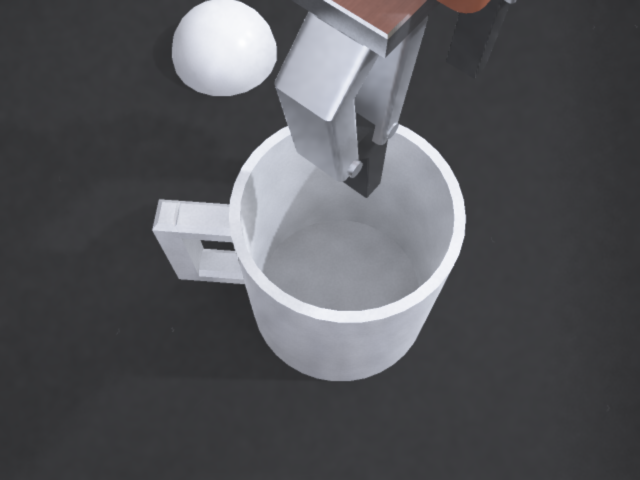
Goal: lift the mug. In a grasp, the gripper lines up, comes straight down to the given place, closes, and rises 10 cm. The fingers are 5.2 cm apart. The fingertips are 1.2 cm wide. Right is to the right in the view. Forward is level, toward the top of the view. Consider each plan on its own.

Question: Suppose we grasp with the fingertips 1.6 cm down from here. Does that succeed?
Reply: Yes

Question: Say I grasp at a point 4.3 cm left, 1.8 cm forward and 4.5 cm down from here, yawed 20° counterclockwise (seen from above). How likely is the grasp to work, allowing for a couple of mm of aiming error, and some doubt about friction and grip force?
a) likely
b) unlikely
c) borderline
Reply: b

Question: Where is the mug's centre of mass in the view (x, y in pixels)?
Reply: [326, 263]

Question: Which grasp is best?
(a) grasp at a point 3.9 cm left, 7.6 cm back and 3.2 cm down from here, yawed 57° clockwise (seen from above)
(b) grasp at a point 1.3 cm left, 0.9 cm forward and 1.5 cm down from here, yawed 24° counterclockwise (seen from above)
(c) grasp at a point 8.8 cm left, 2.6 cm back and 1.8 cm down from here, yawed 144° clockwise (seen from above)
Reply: (b)

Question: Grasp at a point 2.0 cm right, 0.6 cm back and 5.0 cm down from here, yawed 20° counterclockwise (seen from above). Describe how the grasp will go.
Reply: A finger hits the mug on the way in.

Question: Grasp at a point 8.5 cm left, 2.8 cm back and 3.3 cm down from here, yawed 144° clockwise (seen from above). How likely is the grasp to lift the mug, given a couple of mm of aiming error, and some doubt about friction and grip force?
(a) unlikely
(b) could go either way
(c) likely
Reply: c
